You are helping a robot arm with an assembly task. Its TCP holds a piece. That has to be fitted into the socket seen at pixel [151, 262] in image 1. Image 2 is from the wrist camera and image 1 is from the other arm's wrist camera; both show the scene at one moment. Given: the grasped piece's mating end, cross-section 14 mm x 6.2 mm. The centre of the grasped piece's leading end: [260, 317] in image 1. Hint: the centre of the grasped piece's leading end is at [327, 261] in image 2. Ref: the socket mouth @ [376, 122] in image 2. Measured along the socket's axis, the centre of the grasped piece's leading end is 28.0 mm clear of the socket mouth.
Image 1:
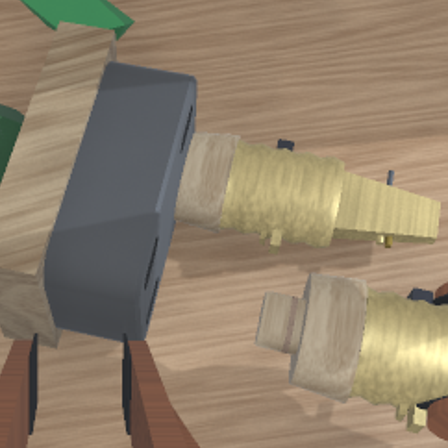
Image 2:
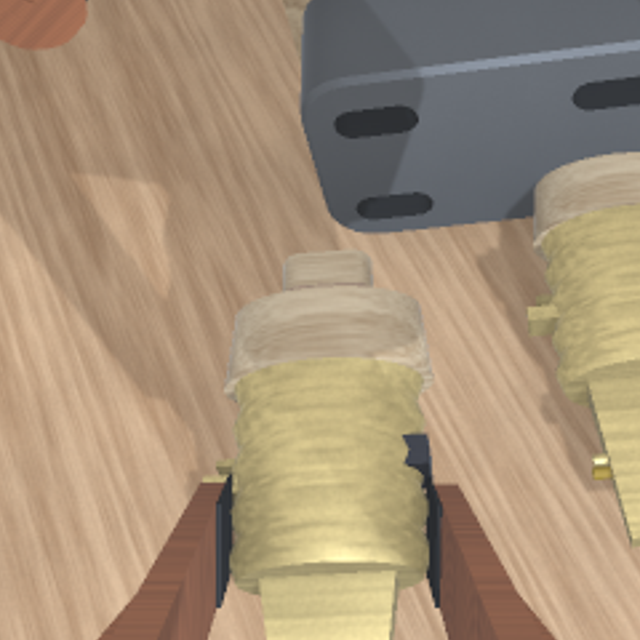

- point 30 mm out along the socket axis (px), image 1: [275, 288]
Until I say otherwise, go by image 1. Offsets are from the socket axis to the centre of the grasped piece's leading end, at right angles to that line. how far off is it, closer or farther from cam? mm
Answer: closer, 3.3 mm
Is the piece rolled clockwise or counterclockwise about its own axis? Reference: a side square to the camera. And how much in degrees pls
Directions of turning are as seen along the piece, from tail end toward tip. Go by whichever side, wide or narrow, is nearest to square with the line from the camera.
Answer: clockwise, 27°
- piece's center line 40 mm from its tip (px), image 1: [432, 358]
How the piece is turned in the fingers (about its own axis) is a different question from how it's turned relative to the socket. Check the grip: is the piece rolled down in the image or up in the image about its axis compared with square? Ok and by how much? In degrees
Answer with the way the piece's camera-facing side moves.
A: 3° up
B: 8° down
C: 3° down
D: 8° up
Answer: B
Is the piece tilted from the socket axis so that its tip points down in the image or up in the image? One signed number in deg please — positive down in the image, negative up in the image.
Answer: -2
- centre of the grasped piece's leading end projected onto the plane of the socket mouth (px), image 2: [328, 128]
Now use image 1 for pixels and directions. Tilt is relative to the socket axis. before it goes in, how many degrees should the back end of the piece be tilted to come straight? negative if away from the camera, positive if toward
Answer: +3°
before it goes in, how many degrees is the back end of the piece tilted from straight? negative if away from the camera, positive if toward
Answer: -3°
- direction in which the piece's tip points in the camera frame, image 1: [-0.97, -0.23, 0.09]
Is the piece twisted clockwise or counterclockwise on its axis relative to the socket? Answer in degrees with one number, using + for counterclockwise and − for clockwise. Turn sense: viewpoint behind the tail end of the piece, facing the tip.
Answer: -3
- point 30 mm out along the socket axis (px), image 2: [379, 266]
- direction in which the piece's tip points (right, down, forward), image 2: [-0.03, -0.89, 0.46]
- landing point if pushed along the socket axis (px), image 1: [143, 293]
